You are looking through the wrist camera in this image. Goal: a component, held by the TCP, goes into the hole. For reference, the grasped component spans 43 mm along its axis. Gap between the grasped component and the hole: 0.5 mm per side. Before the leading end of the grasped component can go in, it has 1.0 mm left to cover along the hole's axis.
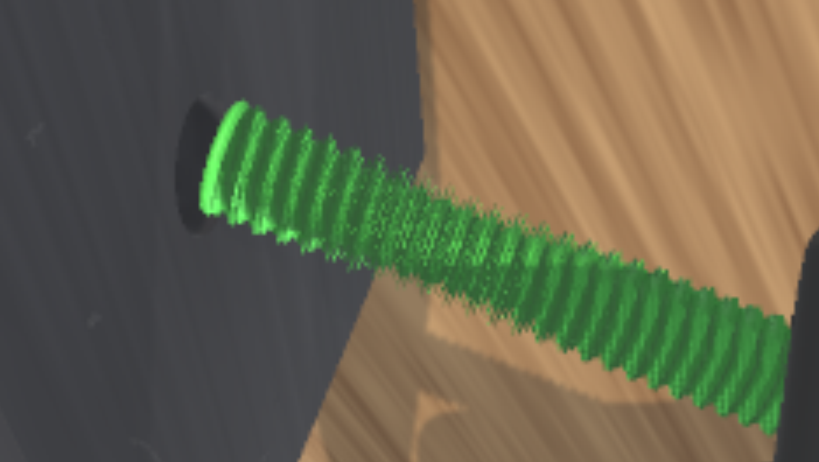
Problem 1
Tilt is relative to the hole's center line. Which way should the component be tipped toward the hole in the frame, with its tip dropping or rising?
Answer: dropping
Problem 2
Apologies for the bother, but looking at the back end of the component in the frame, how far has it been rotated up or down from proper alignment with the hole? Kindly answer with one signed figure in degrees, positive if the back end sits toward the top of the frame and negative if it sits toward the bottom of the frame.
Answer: -14°
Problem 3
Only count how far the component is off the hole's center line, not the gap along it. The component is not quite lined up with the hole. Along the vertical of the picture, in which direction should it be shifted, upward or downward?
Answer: Downward
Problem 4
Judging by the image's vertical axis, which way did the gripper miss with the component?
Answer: Up
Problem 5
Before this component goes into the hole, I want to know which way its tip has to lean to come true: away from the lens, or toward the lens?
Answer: Away from the lens
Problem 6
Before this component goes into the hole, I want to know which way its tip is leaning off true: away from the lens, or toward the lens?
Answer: Toward the lens
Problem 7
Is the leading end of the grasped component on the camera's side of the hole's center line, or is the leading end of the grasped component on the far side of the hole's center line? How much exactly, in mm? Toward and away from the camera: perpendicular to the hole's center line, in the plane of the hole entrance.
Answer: 0.6 mm to the camera's side
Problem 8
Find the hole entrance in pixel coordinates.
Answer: (204, 166)
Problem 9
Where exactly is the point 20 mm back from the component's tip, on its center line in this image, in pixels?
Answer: (591, 303)
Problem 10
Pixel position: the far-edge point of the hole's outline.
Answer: (231, 169)
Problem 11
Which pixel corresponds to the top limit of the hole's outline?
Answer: (211, 93)
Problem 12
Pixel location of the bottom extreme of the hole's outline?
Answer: (198, 237)
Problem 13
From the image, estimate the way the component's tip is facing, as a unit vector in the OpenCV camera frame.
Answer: [-0.93, -0.36, -0.06]
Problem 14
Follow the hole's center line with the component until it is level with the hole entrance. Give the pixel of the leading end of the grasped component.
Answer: (201, 153)
